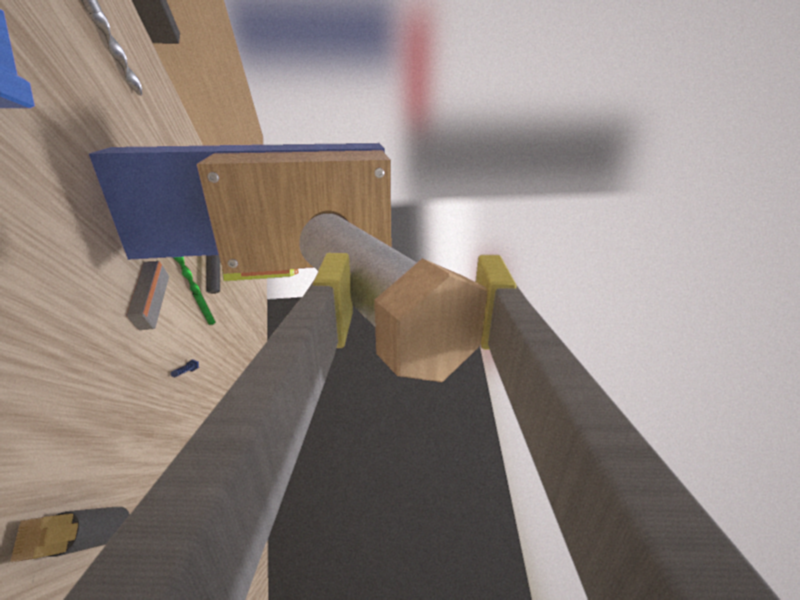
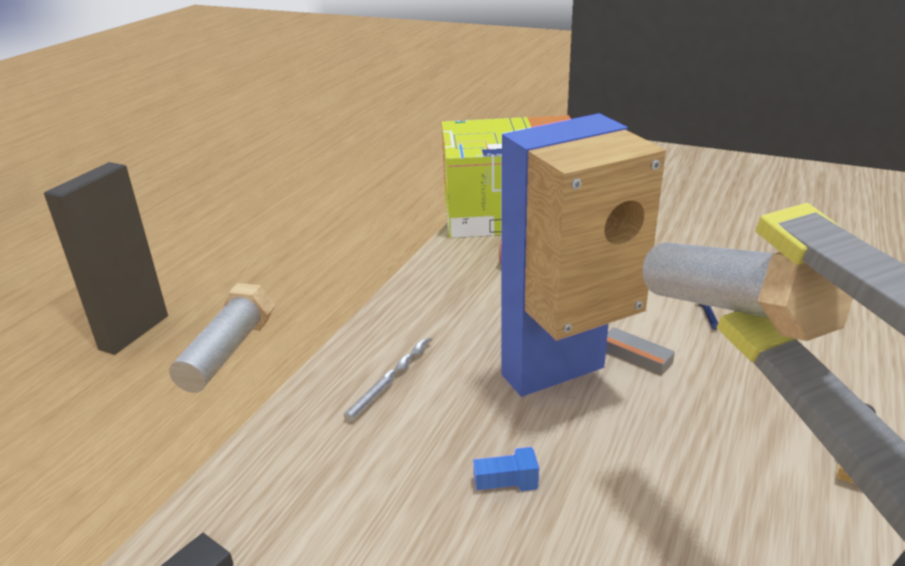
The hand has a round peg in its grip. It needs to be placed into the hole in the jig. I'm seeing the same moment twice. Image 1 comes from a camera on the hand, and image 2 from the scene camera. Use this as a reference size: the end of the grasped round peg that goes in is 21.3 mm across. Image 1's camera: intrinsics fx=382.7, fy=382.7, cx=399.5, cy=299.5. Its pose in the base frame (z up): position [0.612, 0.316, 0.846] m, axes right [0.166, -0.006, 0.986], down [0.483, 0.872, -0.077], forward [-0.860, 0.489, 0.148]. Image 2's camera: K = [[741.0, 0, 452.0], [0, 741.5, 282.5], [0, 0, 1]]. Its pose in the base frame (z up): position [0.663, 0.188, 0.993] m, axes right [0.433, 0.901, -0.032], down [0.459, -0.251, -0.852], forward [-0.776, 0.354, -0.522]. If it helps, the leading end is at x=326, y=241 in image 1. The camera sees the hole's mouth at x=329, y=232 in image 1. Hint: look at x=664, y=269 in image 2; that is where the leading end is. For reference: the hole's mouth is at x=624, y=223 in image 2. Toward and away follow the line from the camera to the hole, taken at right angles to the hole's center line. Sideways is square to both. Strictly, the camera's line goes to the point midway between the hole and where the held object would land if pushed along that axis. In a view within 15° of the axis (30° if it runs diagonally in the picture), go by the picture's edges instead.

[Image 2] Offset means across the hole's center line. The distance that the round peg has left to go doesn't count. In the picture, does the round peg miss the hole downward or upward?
It misses downward in the picture.

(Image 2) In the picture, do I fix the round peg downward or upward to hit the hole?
Fix it upward in the picture.

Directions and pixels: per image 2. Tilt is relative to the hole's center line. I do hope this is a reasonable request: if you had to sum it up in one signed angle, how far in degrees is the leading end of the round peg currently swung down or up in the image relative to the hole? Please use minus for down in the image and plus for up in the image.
-16°

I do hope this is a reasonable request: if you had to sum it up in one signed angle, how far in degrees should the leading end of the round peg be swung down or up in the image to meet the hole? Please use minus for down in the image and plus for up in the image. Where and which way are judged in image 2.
+16°

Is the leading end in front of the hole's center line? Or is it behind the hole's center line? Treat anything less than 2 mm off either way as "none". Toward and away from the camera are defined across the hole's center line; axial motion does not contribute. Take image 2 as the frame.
In front

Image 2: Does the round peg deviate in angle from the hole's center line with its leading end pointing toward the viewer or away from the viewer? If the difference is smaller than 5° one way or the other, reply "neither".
Away
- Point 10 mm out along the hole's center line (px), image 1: x=329, y=239
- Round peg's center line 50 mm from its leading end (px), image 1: x=392, y=291
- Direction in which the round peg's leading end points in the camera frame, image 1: [-0.52, -0.40, 0.75]
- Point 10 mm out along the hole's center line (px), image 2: x=638, y=232
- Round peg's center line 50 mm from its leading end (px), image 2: x=760, y=283
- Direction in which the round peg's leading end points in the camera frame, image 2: [-0.37, -0.11, 0.92]
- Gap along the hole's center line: 39.4 mm
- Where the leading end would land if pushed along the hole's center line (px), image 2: x=605, y=229
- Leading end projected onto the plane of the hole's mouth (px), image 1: x=326, y=212
